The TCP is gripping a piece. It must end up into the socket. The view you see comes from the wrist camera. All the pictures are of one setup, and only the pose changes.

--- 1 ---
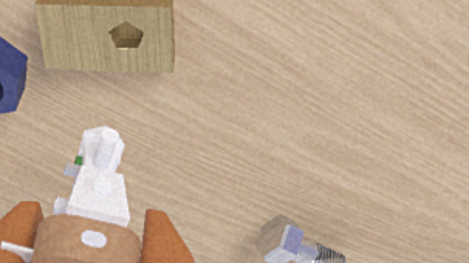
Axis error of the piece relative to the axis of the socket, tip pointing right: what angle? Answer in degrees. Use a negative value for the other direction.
-3

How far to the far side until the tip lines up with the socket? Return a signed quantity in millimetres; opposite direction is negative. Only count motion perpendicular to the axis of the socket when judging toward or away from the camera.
-4

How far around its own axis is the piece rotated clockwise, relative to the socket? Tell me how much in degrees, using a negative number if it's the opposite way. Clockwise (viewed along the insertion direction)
+19

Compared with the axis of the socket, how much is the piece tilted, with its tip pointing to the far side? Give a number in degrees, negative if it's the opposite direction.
-1
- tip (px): (102, 138)
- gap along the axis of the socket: 42 mm

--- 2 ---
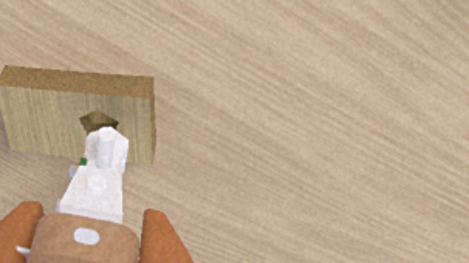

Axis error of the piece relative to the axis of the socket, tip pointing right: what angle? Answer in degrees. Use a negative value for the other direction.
-2

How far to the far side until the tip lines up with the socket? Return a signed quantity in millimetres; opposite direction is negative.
+2

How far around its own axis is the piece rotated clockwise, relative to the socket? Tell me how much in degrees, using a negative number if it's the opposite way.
+10

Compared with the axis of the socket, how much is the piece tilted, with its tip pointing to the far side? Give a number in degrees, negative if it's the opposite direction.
+1
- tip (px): (108, 140)
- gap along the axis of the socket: 7 mm

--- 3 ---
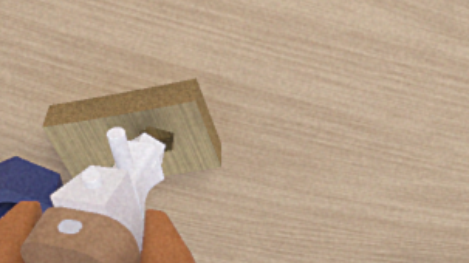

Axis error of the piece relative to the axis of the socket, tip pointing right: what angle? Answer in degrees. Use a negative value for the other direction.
+15

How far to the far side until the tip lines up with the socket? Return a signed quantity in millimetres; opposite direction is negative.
0

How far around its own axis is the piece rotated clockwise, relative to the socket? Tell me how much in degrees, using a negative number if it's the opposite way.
+7

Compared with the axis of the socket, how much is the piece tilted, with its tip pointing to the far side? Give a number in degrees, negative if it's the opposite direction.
+2
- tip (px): (148, 147)
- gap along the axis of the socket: 2 mm

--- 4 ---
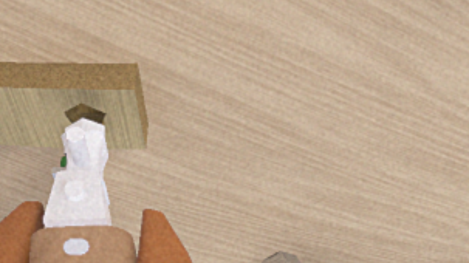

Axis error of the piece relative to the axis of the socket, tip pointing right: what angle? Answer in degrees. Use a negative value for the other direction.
-7

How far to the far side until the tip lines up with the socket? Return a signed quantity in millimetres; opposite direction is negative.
-2

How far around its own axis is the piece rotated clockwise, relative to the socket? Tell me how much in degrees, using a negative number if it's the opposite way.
+2

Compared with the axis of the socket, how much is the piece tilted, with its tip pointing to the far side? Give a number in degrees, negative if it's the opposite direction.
+2
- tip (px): (85, 130)
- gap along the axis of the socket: 2 mm

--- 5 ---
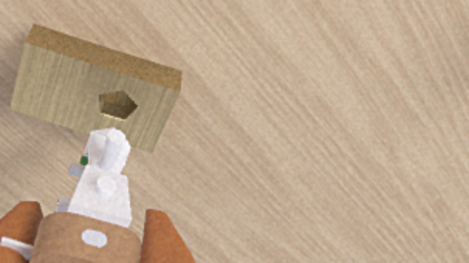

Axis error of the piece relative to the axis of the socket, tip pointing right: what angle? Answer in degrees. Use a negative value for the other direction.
0

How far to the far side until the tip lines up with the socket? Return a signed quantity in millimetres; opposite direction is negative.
-4

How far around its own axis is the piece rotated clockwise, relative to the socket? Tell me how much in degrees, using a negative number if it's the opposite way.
-1

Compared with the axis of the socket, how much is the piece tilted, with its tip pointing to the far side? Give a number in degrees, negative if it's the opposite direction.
0
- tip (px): (108, 140)
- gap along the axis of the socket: 10 mm

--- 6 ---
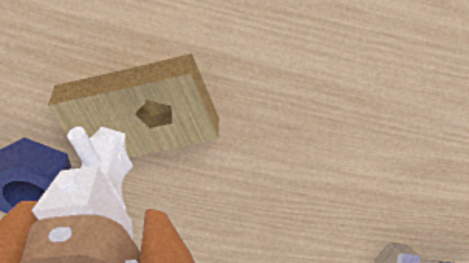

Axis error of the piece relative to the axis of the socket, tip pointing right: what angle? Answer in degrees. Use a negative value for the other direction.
0

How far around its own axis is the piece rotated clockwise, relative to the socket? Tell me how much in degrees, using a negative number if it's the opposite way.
+1

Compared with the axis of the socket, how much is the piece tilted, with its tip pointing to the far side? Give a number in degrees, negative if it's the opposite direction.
0
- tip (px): (109, 140)
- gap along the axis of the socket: 12 mm

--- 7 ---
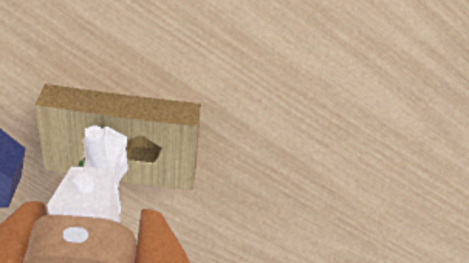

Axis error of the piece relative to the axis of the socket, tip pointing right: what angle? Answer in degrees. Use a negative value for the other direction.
-4

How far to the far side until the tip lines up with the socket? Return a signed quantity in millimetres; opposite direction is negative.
+1

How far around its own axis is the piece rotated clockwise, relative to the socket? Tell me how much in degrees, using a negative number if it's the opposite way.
-3

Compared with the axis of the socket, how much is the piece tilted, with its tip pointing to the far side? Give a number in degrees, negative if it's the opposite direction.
+1
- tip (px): (108, 140)
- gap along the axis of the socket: 0 mm

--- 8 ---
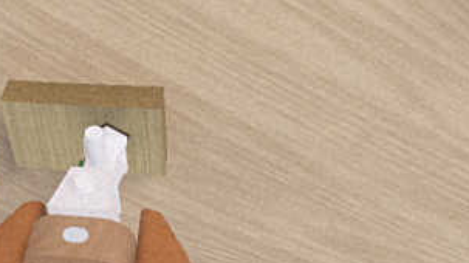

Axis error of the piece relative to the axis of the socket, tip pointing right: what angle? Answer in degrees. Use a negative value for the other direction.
0

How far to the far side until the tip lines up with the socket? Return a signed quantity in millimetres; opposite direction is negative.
0

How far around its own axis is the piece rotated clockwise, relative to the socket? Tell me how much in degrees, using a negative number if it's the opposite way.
0

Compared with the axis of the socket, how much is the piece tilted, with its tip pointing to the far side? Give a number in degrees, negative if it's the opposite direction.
0
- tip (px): (108, 140)
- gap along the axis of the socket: 1 mm
